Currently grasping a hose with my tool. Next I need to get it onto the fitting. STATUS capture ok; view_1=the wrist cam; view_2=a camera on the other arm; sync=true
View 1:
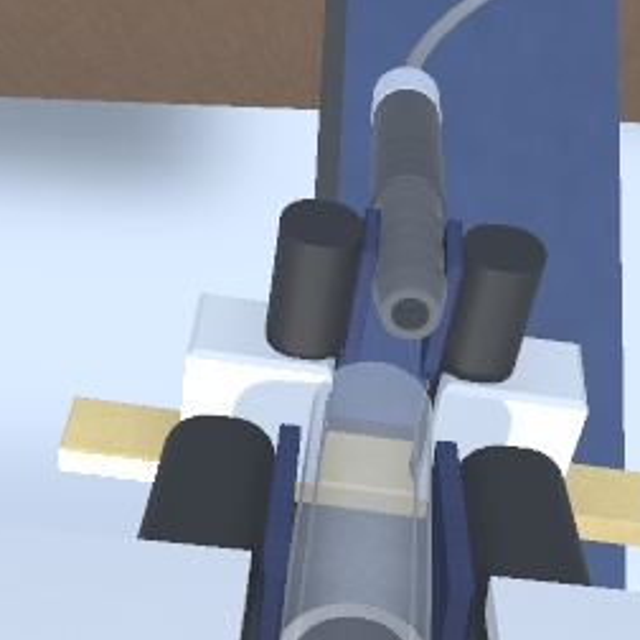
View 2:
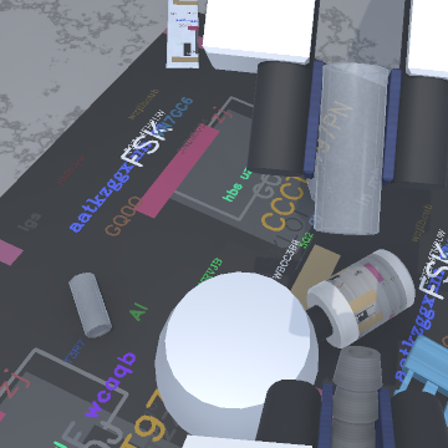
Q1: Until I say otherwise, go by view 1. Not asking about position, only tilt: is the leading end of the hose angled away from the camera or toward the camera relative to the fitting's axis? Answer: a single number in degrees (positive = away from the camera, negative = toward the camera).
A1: 1
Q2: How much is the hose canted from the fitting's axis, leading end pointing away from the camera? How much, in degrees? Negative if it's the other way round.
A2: 1
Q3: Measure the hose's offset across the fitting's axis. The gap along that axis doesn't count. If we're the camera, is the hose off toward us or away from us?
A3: toward us
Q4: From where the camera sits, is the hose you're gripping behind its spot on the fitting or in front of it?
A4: In front
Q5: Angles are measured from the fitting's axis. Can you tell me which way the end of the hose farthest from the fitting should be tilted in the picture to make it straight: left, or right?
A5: Right
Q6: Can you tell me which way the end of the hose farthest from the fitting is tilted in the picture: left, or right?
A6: Left
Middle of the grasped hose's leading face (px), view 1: (372, 410)
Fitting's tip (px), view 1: (410, 314)
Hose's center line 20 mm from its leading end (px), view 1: (362, 539)
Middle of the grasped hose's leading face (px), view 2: (346, 231)
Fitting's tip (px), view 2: (360, 352)
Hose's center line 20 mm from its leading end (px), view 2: (351, 138)
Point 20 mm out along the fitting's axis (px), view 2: (369, 258)
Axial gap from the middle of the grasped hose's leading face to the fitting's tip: 25 mm
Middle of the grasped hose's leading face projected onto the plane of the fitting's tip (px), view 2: (335, 344)
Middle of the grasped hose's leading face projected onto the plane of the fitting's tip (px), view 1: (375, 286)
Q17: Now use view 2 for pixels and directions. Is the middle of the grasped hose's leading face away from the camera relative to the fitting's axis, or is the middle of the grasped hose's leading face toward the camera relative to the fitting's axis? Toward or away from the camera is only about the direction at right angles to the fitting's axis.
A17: Away
